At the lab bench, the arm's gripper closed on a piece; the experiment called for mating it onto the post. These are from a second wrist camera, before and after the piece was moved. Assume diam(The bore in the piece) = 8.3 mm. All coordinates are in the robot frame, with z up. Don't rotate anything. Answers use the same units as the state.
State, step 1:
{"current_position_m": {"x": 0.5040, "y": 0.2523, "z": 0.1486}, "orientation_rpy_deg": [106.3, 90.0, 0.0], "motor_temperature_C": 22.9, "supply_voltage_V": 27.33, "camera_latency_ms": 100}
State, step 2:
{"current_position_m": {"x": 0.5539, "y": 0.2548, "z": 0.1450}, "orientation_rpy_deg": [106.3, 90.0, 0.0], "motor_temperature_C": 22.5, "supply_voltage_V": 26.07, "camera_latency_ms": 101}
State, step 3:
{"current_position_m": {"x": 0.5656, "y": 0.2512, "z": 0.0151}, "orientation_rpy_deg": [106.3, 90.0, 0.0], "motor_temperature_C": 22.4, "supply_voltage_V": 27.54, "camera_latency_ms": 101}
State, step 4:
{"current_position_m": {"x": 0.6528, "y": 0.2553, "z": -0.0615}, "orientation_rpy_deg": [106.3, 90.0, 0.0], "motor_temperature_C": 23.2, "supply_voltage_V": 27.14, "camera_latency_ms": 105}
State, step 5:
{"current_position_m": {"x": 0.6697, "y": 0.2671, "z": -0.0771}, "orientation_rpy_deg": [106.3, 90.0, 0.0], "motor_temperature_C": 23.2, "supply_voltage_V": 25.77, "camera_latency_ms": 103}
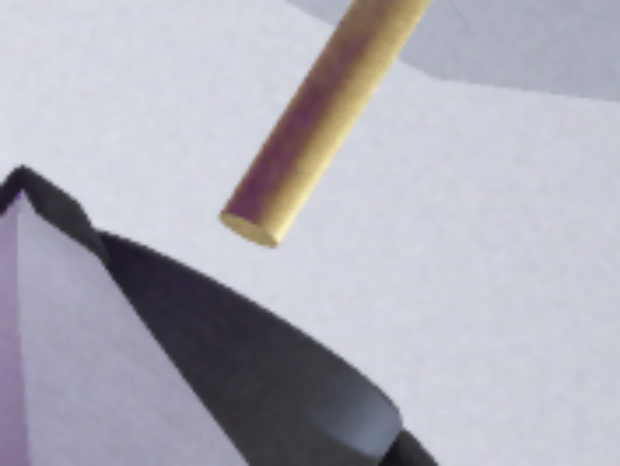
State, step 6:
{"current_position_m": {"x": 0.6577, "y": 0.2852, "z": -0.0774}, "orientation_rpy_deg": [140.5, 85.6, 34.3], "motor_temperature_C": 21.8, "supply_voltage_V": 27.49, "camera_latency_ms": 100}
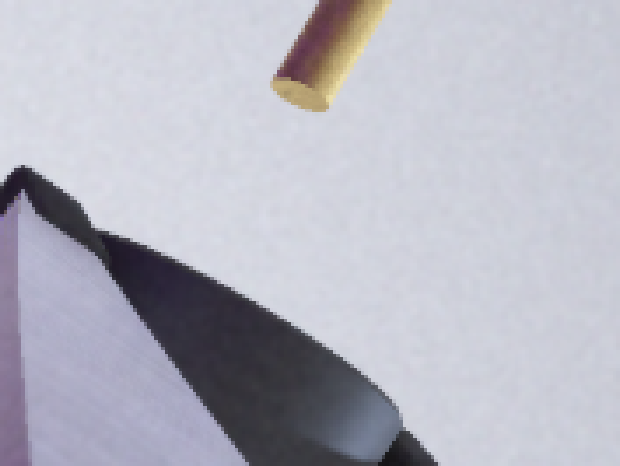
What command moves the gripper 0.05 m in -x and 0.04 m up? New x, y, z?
{"x": 0.6077, "y": 0.2852, "z": -0.0374}
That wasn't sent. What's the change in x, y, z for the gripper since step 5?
{"x": -0.0120, "y": 0.0181, "z": -0.0003}
